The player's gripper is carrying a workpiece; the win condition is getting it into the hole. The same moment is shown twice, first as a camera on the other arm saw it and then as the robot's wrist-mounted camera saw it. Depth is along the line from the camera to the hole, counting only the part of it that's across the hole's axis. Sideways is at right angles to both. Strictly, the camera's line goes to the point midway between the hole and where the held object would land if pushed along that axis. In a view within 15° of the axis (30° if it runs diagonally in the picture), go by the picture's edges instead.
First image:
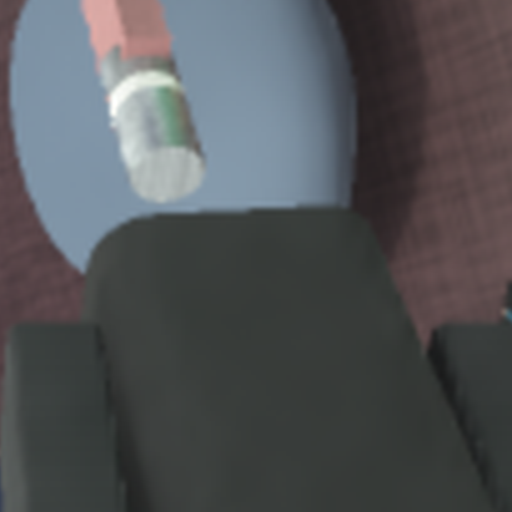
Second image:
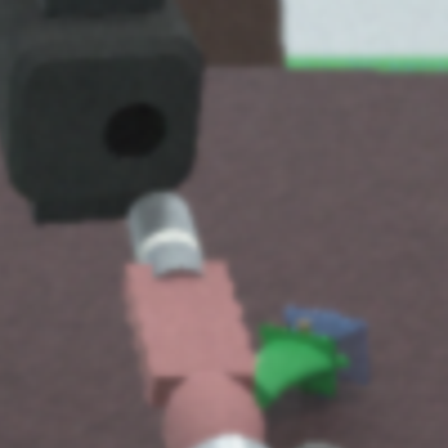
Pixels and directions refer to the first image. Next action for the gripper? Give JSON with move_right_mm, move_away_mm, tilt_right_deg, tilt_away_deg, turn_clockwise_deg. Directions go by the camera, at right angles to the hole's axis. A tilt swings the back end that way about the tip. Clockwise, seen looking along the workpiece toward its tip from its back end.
{"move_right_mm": -0.1, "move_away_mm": 1.5, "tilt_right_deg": -1, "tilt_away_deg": 3, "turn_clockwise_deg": 0}
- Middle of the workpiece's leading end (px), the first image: (167, 174)
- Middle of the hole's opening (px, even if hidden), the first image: (220, 343)
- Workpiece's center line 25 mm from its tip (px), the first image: (122, 14)
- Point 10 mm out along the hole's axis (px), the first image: (196, 266)
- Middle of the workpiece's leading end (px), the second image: (158, 217)
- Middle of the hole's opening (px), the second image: (135, 132)
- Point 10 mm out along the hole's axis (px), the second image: (150, 171)
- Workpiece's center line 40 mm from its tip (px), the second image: (211, 422)
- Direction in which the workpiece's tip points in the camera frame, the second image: [-0.05, -0.63, 0.78]
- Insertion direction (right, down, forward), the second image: [-0.11, -0.62, 0.78]
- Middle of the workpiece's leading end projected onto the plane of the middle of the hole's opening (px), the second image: (125, 131)
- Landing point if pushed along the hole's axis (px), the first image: (218, 331)
